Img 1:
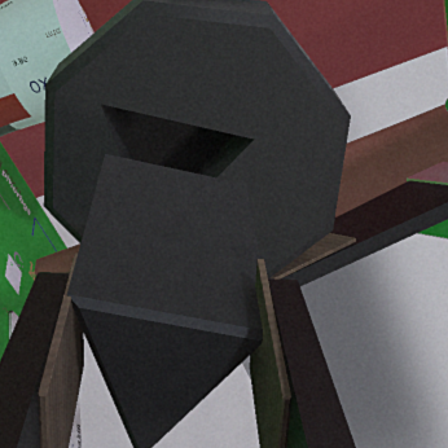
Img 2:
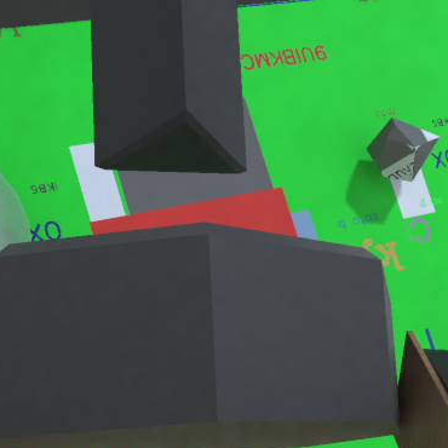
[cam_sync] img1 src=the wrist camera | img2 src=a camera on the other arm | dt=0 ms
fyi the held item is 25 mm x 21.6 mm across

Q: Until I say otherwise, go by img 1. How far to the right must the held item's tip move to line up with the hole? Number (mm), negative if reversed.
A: -0.2
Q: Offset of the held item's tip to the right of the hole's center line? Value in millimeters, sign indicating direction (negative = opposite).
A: 0.2
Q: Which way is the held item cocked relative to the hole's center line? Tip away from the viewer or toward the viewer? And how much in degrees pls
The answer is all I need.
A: 0°
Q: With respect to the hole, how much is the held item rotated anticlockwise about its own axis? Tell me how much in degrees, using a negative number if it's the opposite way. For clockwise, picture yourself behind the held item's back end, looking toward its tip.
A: 0
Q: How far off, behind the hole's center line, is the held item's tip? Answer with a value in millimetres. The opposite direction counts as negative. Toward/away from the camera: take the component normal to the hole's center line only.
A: 0.5
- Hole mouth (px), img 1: (169, 164)
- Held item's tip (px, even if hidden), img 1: (168, 205)
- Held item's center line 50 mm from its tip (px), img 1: (162, 339)
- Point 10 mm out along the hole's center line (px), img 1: (168, 180)
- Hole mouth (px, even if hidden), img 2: (186, 298)
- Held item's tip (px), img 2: (176, 156)
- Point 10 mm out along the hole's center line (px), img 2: (183, 235)
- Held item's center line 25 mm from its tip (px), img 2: (170, 10)
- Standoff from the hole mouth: 22.8 mm
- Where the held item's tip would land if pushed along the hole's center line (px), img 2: (182, 298)
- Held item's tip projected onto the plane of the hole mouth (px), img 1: (170, 166)
